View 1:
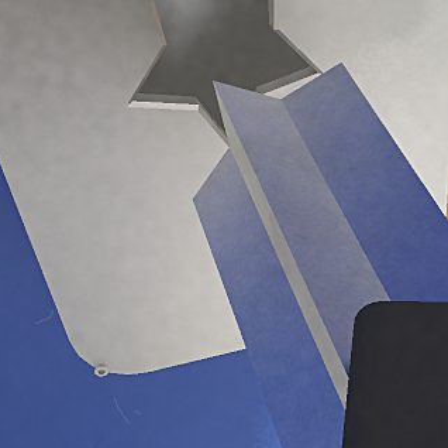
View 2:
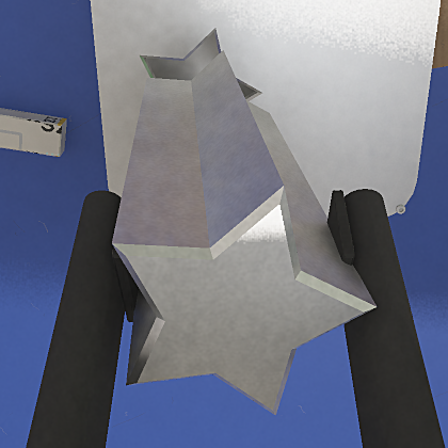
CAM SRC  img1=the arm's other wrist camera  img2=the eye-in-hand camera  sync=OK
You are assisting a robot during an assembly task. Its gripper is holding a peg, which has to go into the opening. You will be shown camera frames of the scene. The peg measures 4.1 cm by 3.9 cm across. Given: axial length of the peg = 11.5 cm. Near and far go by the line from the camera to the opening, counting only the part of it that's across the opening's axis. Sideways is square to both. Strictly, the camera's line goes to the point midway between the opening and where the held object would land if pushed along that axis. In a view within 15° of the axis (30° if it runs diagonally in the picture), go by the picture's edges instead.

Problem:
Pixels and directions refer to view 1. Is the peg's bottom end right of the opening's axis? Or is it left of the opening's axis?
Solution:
right
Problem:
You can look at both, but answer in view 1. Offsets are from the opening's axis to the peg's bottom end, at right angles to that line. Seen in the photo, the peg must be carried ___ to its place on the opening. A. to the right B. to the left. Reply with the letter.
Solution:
B
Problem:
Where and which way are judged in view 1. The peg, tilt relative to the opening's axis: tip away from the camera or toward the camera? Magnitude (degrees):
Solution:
toward, 2 degrees
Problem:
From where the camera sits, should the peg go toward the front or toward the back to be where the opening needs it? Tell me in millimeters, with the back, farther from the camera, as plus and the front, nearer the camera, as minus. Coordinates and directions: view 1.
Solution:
-3.8 mm
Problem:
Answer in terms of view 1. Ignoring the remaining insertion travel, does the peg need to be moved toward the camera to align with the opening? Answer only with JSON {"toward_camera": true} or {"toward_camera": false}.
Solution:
{"toward_camera": true}
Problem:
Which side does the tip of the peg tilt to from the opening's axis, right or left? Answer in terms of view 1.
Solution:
right
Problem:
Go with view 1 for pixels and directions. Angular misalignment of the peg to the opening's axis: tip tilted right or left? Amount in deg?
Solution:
right, 2 degrees
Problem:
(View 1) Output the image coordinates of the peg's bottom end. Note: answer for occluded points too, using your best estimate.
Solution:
(283, 150)
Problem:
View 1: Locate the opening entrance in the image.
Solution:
(224, 57)
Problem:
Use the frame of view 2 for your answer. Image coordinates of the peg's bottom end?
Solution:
(203, 114)
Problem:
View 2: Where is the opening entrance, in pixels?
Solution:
(195, 94)
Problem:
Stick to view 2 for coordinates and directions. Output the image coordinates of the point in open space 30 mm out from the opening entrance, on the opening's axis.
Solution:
(194, 113)
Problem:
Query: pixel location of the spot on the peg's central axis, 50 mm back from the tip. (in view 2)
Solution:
(211, 167)
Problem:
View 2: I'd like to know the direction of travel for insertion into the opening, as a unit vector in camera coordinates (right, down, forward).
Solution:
[0.00, -0.41, 0.91]
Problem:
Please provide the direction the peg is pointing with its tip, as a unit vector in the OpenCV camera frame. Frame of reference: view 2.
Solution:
[-0.05, -0.41, 0.91]
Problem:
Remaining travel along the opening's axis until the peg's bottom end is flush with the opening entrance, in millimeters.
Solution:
40.6 mm
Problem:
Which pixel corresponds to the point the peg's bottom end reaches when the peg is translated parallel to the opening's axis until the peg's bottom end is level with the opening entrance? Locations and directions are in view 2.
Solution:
(203, 87)
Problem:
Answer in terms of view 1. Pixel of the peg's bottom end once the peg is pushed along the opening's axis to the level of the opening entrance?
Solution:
(236, 68)
